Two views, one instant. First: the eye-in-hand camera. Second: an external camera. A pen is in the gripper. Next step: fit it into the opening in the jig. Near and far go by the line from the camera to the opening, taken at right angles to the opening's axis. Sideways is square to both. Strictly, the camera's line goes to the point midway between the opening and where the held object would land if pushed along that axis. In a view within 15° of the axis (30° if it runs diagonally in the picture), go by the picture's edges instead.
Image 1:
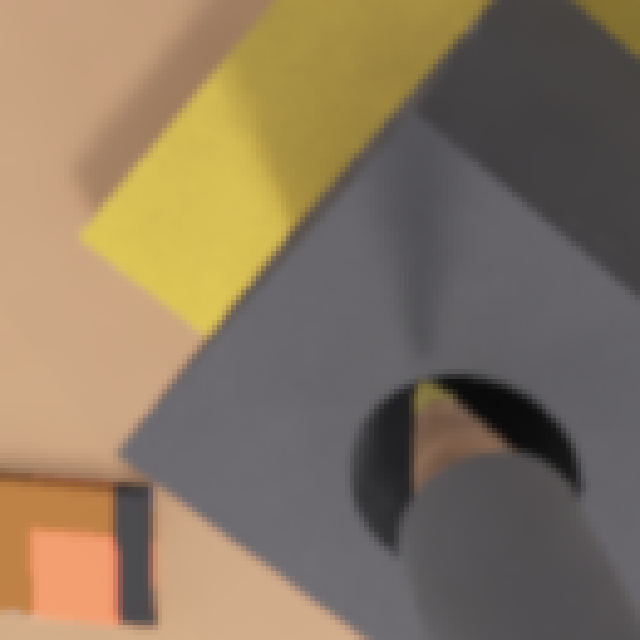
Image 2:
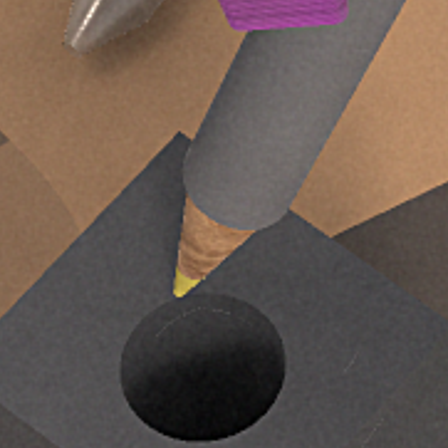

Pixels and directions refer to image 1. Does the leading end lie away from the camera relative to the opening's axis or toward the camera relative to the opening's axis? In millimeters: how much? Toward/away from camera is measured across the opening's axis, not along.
toward, 5.9 mm
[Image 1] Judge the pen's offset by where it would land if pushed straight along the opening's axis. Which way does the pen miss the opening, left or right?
left
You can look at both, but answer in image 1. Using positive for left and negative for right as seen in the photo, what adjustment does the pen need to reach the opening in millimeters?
-4.9 mm
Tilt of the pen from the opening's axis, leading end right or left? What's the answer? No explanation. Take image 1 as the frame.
left
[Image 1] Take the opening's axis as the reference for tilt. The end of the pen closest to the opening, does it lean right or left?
It leans left.
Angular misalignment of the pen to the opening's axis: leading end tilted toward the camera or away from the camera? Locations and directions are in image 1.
away
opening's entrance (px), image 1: [465, 480]
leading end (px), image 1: [425, 388]
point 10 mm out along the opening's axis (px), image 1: [435, 554]
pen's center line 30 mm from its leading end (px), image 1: [522, 607]
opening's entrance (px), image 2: [203, 367]
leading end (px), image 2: [178, 292]
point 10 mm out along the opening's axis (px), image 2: [190, 319]
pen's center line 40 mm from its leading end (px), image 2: [294, 73]
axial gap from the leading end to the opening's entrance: 1.4 mm
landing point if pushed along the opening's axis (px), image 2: [180, 298]
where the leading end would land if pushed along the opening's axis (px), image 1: [429, 379]
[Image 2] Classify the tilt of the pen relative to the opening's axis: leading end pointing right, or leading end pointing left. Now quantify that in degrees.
left, 21.1 degrees
